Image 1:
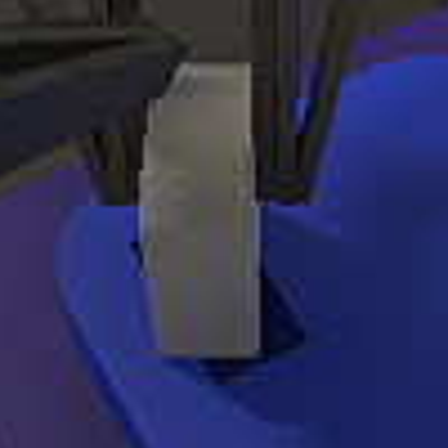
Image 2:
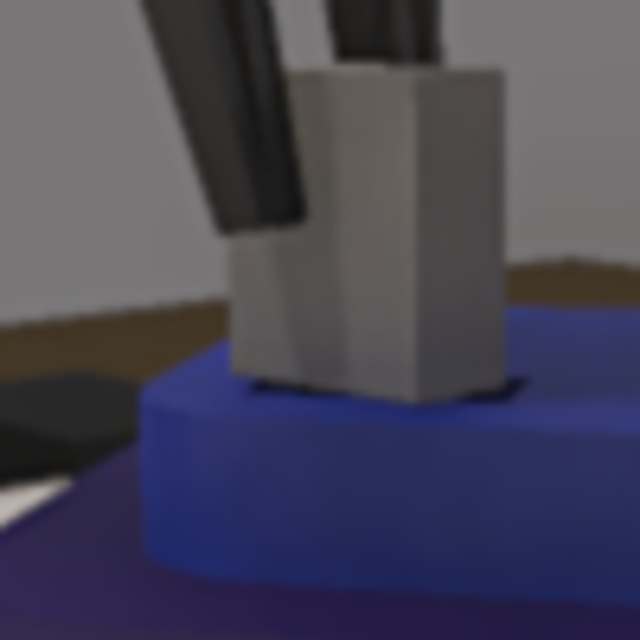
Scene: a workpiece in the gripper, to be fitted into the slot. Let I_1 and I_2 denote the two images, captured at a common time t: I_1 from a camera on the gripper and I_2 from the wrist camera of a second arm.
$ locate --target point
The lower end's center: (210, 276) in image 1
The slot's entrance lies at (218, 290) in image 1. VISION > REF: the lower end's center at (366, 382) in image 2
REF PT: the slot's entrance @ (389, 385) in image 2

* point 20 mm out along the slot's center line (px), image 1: (207, 164)
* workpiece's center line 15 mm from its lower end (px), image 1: (201, 184)
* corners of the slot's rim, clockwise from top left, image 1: (129, 242), (219, 201), (310, 341), (217, 386)
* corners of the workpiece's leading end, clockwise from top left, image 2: (230, 376), (320, 359), (506, 388), (417, 407)
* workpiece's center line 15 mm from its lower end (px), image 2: (363, 158)
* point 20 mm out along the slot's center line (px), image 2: (385, 84)
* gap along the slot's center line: 0.2 mm
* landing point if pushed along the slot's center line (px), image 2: (366, 384)
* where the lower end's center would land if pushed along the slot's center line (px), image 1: (210, 277)
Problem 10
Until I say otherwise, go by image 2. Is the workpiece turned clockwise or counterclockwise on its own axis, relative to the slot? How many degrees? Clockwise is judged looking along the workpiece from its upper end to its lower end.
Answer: 29° clockwise
